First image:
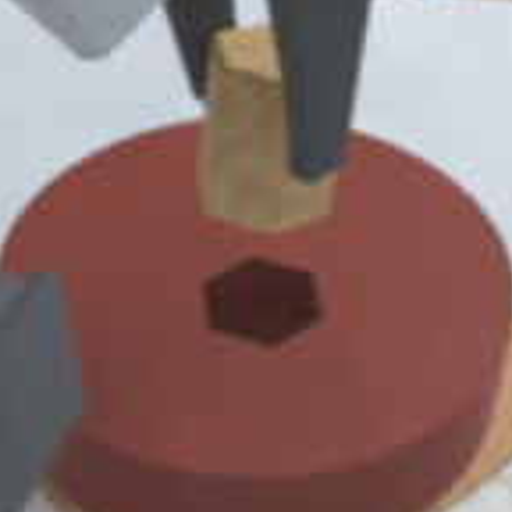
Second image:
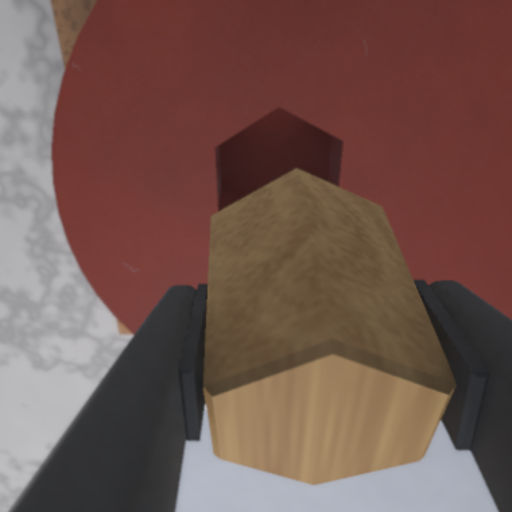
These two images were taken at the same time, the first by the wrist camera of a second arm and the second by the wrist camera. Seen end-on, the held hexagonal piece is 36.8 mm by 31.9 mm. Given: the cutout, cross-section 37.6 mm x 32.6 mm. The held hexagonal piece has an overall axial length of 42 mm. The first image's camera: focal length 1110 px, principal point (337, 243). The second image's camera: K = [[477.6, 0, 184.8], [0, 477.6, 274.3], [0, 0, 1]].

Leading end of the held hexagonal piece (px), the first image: (261, 198)
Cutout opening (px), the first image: (262, 300)
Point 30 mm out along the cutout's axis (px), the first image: (264, 218)
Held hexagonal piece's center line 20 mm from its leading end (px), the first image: (271, 131)
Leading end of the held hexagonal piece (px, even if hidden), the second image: (292, 245)
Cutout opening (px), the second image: (277, 178)
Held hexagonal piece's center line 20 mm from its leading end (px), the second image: (303, 317)
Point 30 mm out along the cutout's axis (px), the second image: (285, 231)
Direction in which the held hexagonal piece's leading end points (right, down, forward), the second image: [0.07, -0.67, 0.74]
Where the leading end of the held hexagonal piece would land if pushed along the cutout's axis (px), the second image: (281, 177)
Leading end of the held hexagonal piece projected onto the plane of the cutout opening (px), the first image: (259, 298)
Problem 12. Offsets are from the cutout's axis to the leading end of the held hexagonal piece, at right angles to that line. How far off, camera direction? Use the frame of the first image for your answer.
0.6 mm too far from the camera.
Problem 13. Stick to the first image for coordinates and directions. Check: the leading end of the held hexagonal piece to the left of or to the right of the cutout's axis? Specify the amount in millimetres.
0.8 mm left
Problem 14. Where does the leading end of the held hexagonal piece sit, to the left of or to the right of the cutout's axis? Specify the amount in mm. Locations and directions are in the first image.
0.8 mm left
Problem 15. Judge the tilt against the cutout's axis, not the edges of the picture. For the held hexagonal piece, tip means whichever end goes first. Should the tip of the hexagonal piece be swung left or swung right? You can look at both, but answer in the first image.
It should be swung right.
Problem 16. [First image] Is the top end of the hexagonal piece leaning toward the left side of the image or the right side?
Right side
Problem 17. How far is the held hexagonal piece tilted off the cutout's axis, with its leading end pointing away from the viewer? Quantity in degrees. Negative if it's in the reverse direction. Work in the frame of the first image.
-7
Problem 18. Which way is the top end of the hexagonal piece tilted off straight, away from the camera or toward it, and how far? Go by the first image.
Away from the camera, 7 degrees
